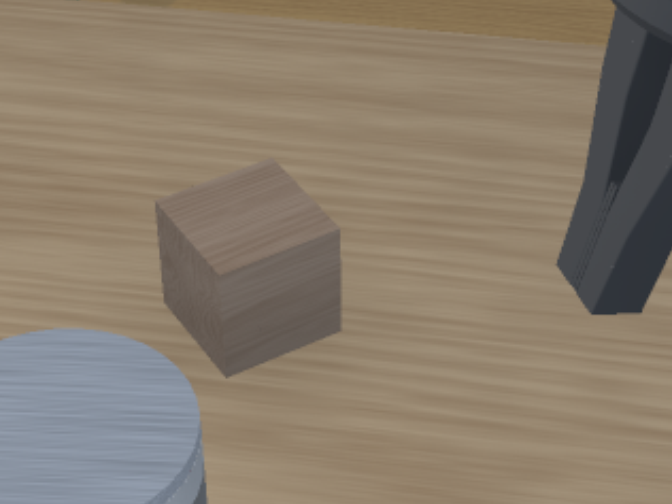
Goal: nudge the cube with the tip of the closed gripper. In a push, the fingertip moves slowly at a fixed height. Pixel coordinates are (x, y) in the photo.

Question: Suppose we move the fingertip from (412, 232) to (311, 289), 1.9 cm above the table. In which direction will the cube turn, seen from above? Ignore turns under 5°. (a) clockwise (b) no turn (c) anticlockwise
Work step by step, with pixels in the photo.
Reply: In the photo, it goes mostly left.
The center of mass is at (249, 266). Projected to the push's height, it's at (249, 276).
The push's line passes below the center of mass.
Pushing left, below the center of mass, turns it clockwise.
Answer: a
